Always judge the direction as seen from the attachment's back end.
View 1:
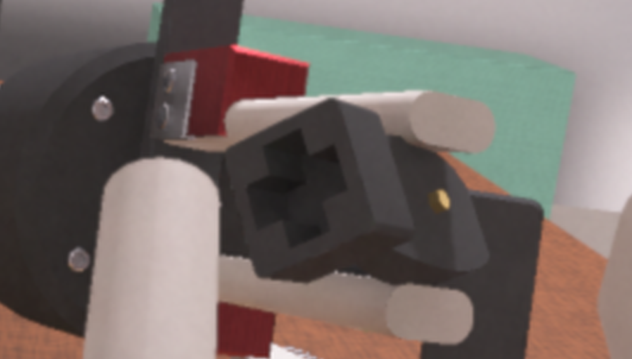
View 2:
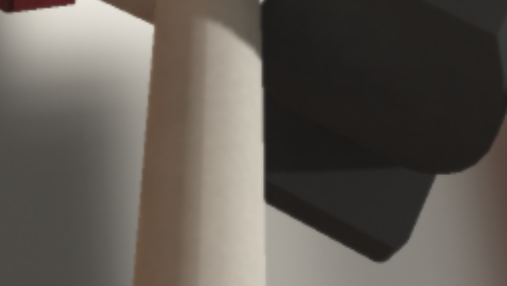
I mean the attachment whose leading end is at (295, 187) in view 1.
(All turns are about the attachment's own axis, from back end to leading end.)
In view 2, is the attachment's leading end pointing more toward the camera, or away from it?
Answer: Away
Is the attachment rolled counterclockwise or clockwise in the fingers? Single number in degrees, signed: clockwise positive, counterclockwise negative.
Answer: 27
